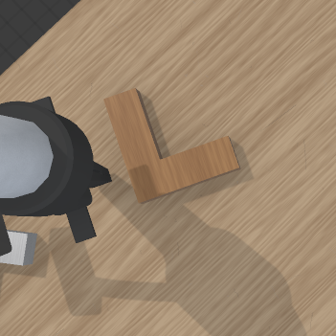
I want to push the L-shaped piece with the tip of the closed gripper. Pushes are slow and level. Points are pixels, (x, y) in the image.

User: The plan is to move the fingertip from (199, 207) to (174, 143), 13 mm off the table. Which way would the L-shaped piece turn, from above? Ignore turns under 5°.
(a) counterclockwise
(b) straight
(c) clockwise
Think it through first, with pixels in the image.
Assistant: In the image, it goes mostly up.
The center of mass is at (163, 153).
The push's line passes right of the center of mass.
Pushing up, right of the center of mass, turns it counterclockwise.
Answer: a
